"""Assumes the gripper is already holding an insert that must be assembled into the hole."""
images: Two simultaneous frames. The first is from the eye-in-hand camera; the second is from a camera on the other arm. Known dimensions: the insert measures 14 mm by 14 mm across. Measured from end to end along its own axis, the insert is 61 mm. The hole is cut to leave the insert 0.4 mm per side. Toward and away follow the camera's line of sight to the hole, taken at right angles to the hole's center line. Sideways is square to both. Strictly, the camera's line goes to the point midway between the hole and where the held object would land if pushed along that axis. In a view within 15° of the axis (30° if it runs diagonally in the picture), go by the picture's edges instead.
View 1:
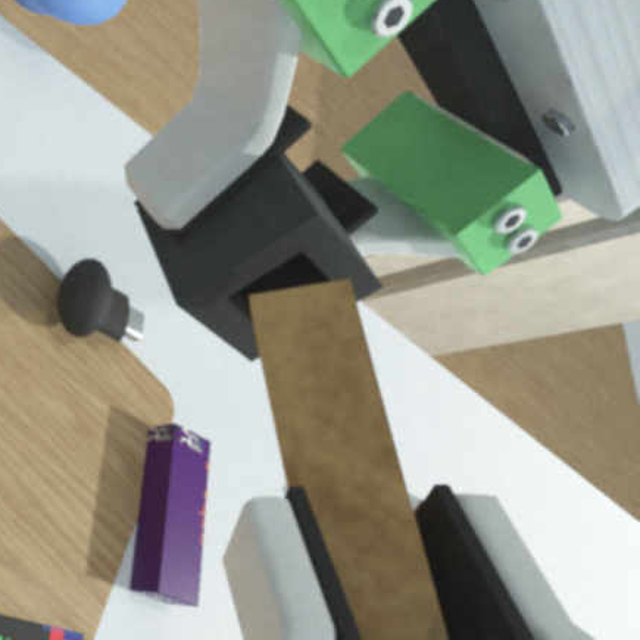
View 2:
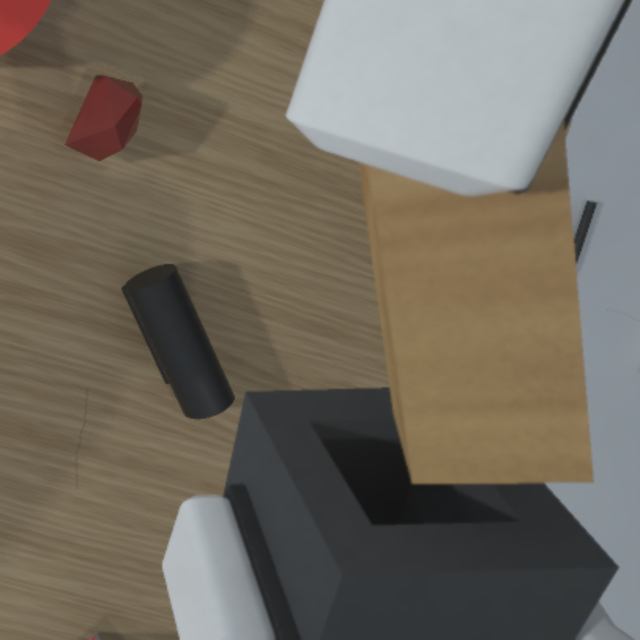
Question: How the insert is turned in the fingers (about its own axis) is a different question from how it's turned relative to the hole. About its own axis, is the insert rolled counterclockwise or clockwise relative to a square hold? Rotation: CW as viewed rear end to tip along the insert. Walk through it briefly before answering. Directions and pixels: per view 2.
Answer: Across its tip, its midline runs from [402, 445] to [568, 442]
Square in the fingers, that would run from [403, 434] to [571, 455]
So it's rolled about 20° counterclockwise
So: counterclockwise
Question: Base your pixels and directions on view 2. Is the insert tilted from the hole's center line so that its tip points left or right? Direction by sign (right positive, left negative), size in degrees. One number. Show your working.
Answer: Tip at [482, 444]
20 mm back along its center line: [460, 257]
If it were straight, that would be at [554, 277]
The difference has a component of 95.1 px left
At about 13.3 px/mm, that's 95.1 / 13.3 = 7.2 mm
Its rear end leans asin(7.2 / 20) = 21° that way, so its tip points right
So: 21
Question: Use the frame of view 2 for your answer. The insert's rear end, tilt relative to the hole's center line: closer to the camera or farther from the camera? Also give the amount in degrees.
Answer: farther, 5 degrees
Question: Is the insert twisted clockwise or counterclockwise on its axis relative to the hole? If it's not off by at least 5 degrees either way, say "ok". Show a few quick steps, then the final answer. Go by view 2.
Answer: Across its tip, its midline runs from [402, 445] to [568, 442]
Matched to the hole, that would run from [411, 458] to [554, 429]
So it's rolled about 21° clockwise
So: clockwise
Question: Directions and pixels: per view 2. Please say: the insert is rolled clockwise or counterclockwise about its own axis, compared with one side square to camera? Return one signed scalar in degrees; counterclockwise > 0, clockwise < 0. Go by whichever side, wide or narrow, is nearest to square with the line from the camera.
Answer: 8
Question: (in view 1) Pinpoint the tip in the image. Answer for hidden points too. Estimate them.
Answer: [297, 301]
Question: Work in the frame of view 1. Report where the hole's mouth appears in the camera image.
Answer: [281, 296]
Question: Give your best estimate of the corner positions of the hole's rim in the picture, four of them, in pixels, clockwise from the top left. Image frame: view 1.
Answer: [221, 301], [302, 251], [340, 290], [263, 335]
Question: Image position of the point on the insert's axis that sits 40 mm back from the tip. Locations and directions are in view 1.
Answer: [363, 579]
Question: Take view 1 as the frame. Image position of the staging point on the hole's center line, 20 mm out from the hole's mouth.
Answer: [337, 395]
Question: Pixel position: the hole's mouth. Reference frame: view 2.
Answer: [407, 467]
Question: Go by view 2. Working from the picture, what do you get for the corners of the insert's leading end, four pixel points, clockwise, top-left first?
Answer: [393, 413], [546, 408], [594, 483], [412, 483]
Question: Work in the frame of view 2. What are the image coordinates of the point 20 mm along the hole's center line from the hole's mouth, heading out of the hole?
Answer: [464, 315]
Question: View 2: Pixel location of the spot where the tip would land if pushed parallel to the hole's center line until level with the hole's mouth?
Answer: [464, 484]
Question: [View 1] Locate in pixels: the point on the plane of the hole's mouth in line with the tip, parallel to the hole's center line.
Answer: [282, 275]
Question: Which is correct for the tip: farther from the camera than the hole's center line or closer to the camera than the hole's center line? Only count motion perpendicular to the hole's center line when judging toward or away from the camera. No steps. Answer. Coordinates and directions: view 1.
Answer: closer
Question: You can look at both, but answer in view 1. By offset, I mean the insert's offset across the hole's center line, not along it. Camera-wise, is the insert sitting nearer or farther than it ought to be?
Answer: nearer
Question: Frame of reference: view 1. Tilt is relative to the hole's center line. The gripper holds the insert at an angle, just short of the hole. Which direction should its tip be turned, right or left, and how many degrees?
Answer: Left, 15 degrees
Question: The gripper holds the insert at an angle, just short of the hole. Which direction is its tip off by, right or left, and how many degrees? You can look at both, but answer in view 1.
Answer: Right, 15 degrees
